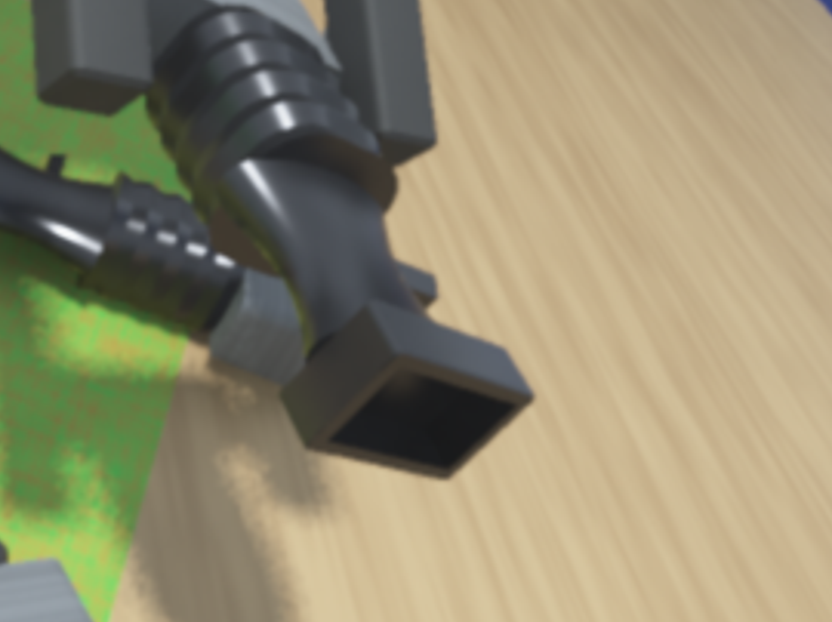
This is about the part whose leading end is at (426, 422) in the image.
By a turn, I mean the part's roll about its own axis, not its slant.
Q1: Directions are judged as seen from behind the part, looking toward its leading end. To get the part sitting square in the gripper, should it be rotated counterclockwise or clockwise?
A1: Clockwise
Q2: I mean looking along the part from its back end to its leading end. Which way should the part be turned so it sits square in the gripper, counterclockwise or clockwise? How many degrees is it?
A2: Clockwise, 13 deg
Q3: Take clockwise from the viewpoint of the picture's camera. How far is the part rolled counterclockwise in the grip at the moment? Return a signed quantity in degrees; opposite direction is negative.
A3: -13
